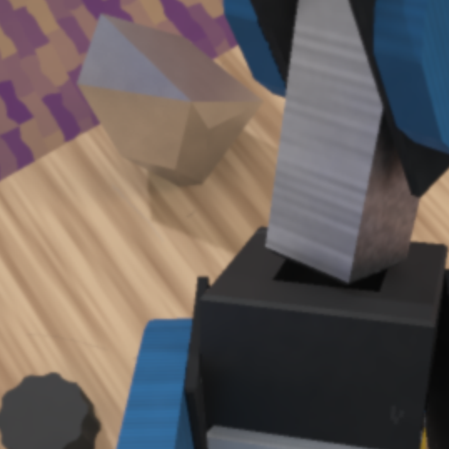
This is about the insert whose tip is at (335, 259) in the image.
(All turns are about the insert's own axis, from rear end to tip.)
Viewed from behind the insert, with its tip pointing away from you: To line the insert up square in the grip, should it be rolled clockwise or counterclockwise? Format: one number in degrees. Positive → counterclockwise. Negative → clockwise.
-10
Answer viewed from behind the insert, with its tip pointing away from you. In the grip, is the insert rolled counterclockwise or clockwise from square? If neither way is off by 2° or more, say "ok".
Counterclockwise
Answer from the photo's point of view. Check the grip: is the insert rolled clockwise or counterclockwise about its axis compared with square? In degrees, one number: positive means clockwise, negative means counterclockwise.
-10
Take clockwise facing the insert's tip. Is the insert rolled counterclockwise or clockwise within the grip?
Clockwise
